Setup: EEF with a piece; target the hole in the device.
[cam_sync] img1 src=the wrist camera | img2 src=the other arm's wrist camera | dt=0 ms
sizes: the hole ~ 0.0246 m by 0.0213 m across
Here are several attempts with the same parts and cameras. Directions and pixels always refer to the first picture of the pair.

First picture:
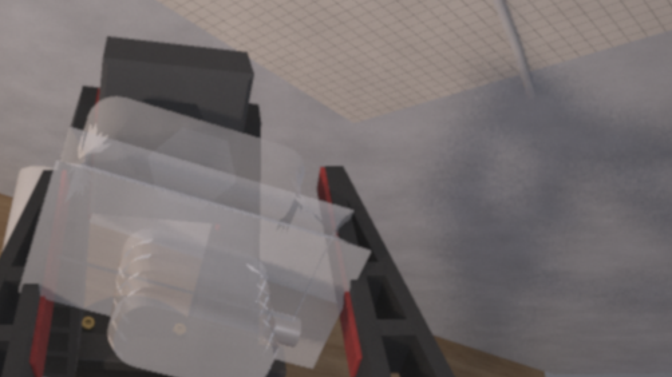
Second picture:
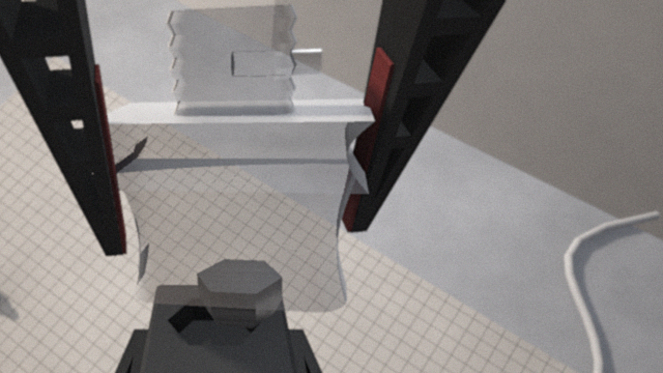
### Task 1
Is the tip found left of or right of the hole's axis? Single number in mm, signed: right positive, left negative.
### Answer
6.2
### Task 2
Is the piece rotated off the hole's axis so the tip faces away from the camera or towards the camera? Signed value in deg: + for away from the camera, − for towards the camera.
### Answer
4
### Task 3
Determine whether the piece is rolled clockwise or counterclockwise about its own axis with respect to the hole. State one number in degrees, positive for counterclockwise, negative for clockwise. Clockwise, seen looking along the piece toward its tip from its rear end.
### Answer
-11
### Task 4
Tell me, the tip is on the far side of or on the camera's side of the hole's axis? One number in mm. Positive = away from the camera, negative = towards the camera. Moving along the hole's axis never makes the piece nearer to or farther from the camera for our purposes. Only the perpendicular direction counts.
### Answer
1.4
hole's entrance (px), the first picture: (165, 140)
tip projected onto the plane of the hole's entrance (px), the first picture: (191, 144)
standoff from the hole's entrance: 2.8 mm

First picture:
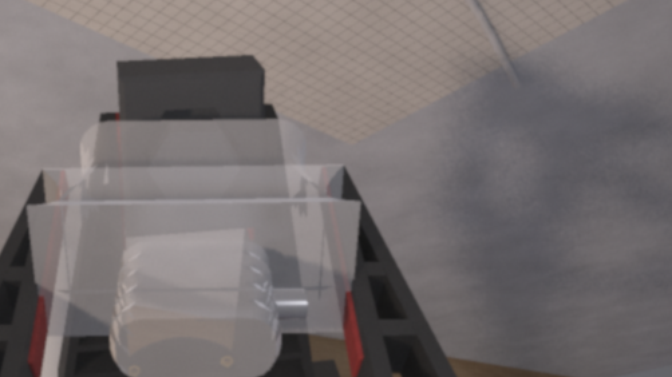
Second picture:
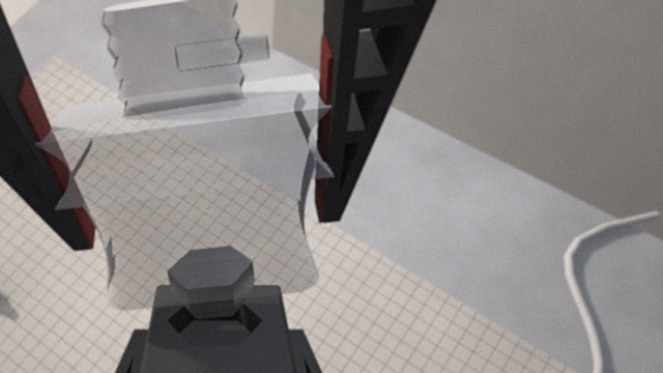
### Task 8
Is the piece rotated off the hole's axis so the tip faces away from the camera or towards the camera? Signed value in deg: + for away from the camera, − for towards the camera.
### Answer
-1
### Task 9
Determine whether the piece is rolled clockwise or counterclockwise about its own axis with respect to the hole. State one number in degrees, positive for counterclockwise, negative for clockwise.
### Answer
0
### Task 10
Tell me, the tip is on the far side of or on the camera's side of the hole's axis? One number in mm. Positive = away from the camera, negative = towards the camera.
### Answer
-1.8
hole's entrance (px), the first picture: (190, 149)
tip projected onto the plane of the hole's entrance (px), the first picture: (190, 142)
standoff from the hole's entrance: 4.8 mm
